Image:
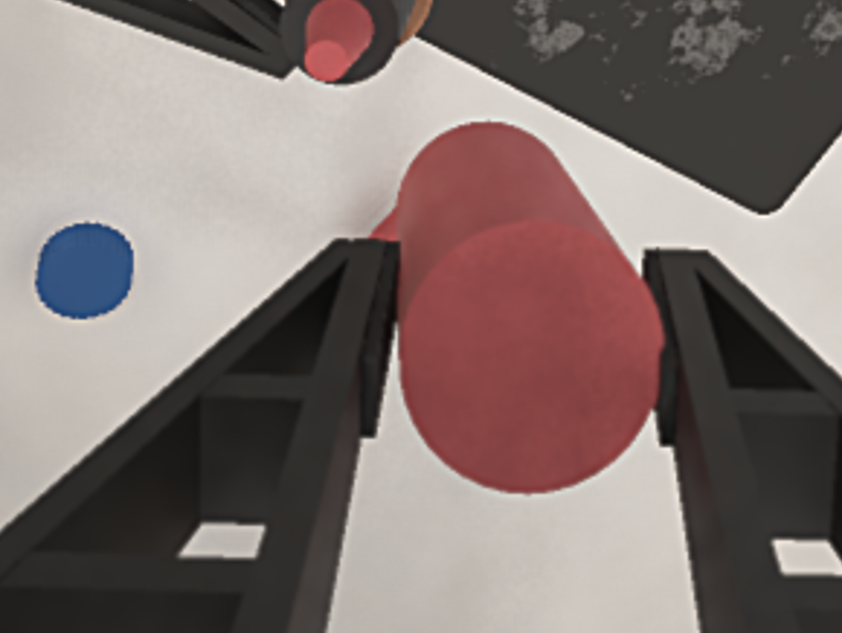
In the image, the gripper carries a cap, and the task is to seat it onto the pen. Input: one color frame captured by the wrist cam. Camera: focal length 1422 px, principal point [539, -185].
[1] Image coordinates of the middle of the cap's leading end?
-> [485, 210]

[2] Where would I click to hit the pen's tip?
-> [326, 61]

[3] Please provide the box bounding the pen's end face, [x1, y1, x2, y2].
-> [304, 40, 347, 81]

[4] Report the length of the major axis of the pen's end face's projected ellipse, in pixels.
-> 43

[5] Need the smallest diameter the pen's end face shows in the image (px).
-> 40

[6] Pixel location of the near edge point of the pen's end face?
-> [330, 41]

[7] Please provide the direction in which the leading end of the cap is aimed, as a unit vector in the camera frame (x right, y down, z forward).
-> [-0.10, 0.07, 0.99]

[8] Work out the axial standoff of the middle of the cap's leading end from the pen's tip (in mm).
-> 6

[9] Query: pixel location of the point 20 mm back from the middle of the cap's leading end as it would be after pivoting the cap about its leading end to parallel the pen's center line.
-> [477, 312]

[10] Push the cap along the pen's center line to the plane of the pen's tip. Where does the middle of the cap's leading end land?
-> [486, 186]

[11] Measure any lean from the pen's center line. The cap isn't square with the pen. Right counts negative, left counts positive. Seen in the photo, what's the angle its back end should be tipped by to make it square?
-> 2°

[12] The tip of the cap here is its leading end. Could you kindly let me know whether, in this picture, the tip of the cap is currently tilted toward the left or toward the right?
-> The tip is tilted toward the left.

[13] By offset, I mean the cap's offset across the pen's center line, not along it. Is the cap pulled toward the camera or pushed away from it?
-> pushed

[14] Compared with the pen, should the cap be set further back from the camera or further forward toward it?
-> Further forward

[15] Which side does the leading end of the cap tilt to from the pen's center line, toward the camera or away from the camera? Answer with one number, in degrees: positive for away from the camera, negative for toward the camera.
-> 15

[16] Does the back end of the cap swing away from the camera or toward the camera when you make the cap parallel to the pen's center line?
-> away

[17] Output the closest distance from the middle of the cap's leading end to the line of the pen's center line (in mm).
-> 22
